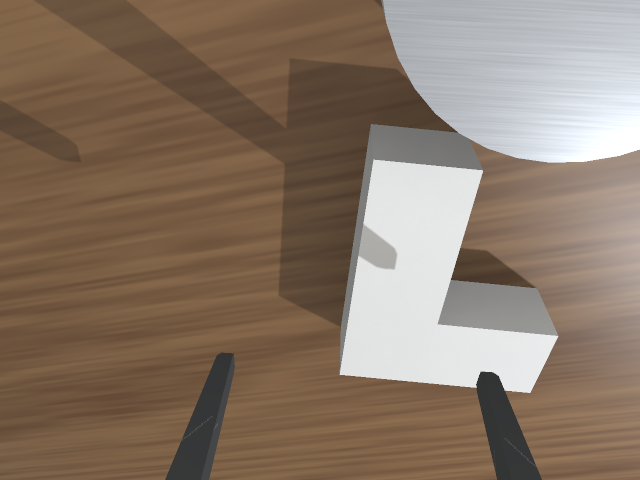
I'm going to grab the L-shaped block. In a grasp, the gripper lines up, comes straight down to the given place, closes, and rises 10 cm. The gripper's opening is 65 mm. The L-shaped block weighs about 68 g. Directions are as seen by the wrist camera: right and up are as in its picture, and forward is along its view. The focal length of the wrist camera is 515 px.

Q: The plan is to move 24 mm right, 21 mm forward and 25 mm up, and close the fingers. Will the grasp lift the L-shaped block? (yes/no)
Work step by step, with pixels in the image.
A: Open fingertips: (324, 261) and (536, 276)
Their height above the table: 15 mm
Way in: clear.
The fingers overlap it by 8 mm from their tips.
Width at the pads: 27 mm
Once gripped, the pads press on it about 5° from head-on.
Weight: about 68 g
Center of mass: (425, 288), 16 mm horizontally from the middle of where it's gripped
The pads can hold that.
Answer: yes
